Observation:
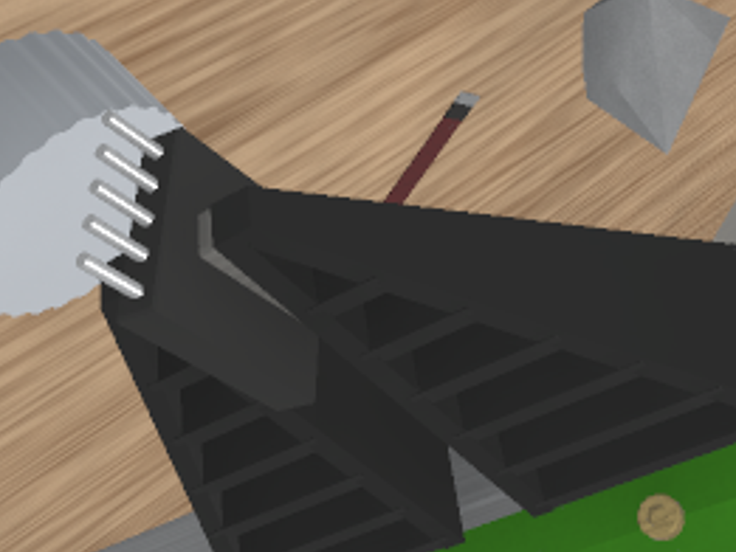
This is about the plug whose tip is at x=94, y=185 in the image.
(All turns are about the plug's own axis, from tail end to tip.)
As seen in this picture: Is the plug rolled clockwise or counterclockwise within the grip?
clockwise
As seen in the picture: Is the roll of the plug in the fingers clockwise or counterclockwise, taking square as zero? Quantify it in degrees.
clockwise, 11.1°
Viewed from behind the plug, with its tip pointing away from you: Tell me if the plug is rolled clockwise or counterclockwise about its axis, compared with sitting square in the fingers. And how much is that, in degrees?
counterclockwise, 11.1°
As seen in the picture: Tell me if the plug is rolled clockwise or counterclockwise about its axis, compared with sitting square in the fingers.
clockwise
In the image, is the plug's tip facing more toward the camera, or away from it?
toward
